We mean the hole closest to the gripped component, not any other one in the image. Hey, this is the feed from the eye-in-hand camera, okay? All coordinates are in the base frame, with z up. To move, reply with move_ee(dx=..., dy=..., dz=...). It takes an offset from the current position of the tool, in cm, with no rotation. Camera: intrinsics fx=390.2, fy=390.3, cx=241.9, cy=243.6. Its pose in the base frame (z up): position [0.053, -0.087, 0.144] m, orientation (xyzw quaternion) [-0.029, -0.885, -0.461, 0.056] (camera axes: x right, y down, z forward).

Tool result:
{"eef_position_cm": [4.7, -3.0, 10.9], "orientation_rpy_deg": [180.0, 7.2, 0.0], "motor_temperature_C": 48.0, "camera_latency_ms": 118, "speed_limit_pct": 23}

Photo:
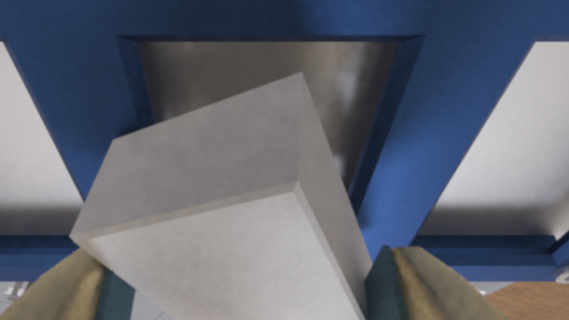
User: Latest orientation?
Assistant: [180.0, 7.2, 0.0]
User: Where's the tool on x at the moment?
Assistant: 4.7 cm
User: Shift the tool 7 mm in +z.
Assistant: move_ee(dx=0.0, dy=0.0, dz=0.7)
